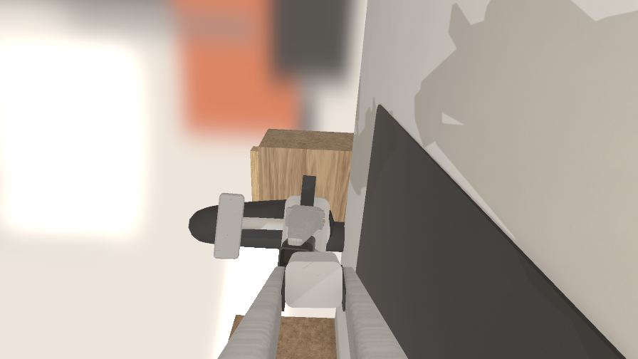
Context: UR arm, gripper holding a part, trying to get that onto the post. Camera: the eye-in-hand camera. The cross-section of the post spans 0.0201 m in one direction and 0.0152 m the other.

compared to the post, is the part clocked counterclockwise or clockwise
counterclockwise
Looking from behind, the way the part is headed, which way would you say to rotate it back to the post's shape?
Clockwise.
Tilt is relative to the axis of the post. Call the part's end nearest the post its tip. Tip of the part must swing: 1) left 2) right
2
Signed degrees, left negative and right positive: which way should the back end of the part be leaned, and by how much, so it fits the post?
-2.3°
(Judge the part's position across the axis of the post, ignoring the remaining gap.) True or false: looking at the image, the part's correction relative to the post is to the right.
False
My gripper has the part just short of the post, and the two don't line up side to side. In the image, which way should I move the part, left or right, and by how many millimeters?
Left, 15 mm
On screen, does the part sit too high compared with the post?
Yes
